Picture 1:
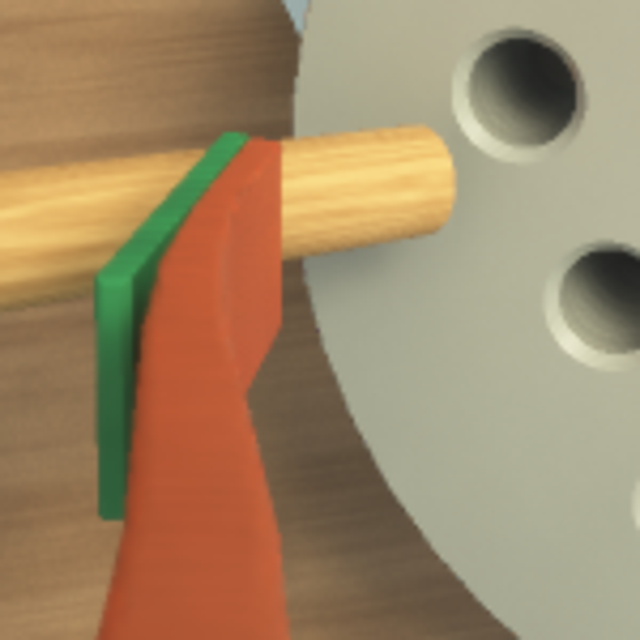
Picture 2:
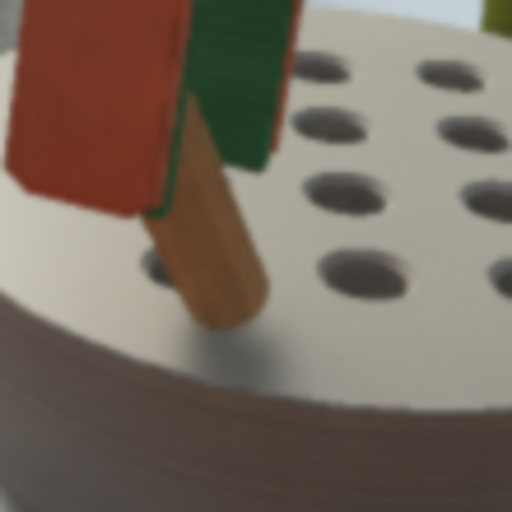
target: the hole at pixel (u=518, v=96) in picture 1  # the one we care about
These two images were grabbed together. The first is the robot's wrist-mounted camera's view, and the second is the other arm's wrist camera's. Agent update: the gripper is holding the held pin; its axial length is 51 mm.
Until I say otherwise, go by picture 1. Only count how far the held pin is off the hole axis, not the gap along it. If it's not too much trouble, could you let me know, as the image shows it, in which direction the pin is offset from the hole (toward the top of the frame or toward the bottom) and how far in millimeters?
Toward the bottom of the frame, 8.0 mm
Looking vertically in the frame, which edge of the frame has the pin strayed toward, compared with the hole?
The bottom edge
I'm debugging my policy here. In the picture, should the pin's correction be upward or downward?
Upward
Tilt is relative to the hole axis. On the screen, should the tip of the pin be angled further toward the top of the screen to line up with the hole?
Yes
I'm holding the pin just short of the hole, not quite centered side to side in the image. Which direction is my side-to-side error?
Leftward.
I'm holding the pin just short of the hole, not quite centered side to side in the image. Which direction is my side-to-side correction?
Rightward.
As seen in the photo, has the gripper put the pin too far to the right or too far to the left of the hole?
It has put it too far to the left.
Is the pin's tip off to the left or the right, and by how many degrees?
The right, 33°
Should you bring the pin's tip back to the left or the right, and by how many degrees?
The left, 33°
